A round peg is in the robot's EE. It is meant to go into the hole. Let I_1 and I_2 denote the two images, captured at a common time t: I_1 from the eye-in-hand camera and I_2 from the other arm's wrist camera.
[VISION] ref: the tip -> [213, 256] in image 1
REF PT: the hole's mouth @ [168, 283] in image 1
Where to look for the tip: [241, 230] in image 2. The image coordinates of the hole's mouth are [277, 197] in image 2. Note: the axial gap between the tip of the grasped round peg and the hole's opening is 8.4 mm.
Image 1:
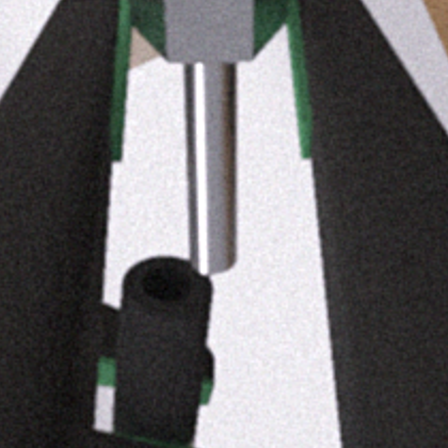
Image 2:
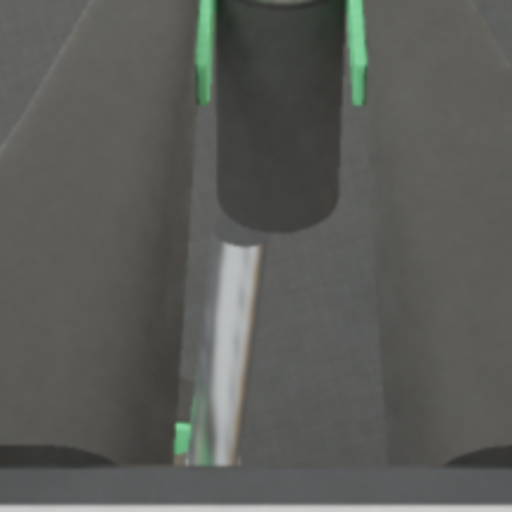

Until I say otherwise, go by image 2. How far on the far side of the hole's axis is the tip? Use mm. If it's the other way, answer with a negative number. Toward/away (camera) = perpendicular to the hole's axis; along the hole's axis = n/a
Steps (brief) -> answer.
Image 2: tip at [241, 230], hole at [277, 197]
Image 1: tip at [213, 256], hole at [168, 283]
Let g be the gap along the axis, d the offset away from image 2's camera, and s the offset to the right in image 2
s ≈ -3.7 mm
In image 2 it looks 3.5 mm out along the axis: 0.8 g - 0.6 d - 0.01 s = 3.5
In image 1 it looks 5.3 mm across the axis (right is positive): 1.0 d + 0.01 s = 5.3
Solving: g = 8.3 mm, d = 5.3 mm
Answer: 5.3
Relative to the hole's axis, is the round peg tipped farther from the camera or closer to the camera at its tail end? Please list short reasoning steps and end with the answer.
Tip at [241, 230]
20 mm back along its center line: [222, 387]
If it were straight, that would be at [240, 375]
The difference has a component of 13.3 px closer to the camera
At about 6.7 px/mm, that's 13.3 / 6.7 = 2.0 mm
Its tail end leans asin(2.0 / 20) = 6° that way, so its tip points farther from the camera
Answer: closer
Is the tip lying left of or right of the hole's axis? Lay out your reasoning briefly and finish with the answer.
Tip at [241, 230], hole at [277, 197]
Gap along the axis ≈ 8.4 mm
Pushed straight in, it lands at [241, 165]
Its miss has a component of 36.9 px left
Scale that way ≈ 9.89 px/mm
Offset = 36.9 / 9.89 = 3.7 mm
Answer: left
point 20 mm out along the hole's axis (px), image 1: [180, 157]
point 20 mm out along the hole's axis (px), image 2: [275, 352]
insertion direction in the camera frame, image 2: [0.01, -0.91, -0.43]
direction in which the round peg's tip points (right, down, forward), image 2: [0.11, -0.94, -0.33]
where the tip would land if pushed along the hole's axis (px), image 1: [207, 307]
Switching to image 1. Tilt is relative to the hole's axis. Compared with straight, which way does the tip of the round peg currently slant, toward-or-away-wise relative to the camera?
Away from the camera
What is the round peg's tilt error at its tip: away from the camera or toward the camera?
The tip is off by 6° away from the camera.
